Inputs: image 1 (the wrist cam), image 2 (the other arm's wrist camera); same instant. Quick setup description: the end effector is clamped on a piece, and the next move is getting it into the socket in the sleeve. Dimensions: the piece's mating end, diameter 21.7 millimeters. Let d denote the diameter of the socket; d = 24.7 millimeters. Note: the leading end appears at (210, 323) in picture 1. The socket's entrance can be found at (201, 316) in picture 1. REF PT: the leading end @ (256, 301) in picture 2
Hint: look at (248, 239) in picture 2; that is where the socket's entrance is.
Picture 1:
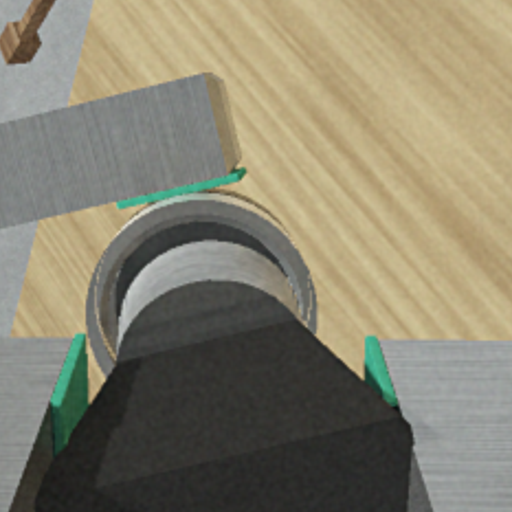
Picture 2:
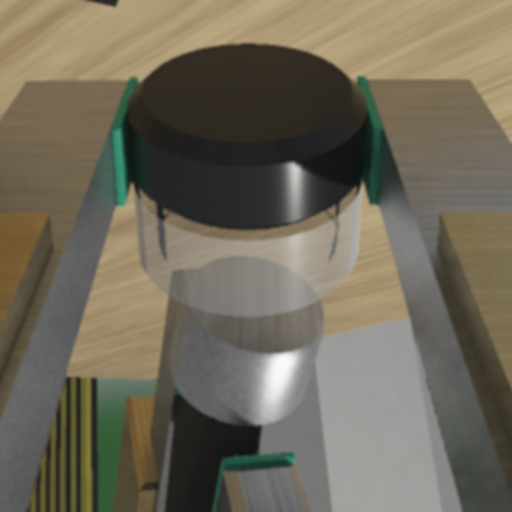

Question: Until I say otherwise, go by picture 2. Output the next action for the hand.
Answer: Swing the piece's back end 12 degrees to the right, pivoting on its leading end. Shift the piece 1.1 mm to the left and 1.6 mm nearer to the camera. Then slide it straight in.
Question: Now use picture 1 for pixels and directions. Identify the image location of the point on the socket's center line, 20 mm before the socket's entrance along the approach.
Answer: (199, 348)
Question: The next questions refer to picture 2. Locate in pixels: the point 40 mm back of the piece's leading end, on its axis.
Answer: (207, 480)
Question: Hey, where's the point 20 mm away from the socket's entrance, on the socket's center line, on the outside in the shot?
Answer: (248, 346)
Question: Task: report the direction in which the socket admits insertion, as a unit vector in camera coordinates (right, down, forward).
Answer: [-0.01, -0.88, -0.47]
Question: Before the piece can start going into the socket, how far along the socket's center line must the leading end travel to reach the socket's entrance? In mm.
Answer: 12.6 mm
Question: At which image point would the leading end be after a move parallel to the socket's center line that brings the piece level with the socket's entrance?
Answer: (255, 232)
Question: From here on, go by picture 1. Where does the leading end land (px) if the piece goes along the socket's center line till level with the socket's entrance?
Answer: (211, 305)
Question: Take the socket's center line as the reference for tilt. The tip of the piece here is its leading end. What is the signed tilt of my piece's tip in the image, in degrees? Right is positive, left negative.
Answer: -2°
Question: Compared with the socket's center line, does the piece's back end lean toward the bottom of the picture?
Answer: Yes
